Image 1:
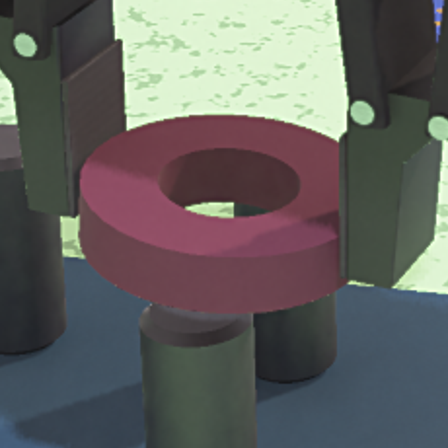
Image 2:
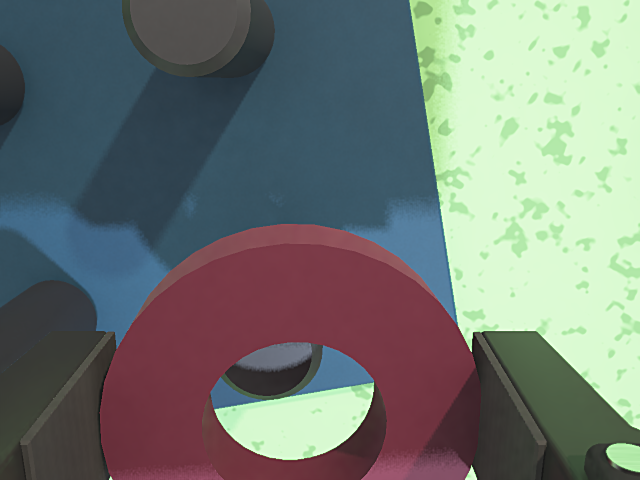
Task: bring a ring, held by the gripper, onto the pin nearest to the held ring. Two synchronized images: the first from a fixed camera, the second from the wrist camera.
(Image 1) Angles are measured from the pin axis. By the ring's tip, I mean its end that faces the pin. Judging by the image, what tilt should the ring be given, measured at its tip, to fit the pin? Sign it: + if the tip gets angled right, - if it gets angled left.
5°
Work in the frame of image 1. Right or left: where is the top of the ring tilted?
right
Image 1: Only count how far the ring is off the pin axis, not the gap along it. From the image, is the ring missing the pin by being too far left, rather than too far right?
No
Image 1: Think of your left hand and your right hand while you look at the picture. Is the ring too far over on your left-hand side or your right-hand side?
It's too far over on the right-hand side.
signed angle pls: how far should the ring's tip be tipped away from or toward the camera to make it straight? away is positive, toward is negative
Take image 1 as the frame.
-2°
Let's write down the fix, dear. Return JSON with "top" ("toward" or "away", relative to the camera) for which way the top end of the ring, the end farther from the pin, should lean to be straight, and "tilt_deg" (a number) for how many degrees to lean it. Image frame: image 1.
{"top": "away", "tilt_deg": 2}
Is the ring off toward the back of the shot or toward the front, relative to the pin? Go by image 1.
Toward the front
